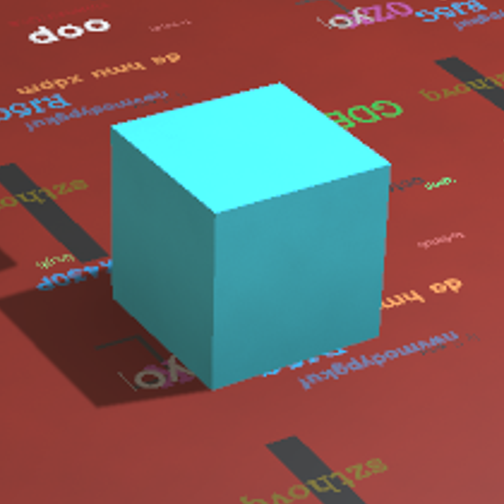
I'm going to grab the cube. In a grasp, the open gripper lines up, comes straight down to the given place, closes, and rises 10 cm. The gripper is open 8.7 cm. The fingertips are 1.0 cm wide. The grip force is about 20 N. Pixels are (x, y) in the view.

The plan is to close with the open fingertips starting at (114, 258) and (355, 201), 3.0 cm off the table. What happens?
It's held firmly, and lifts cleanly.
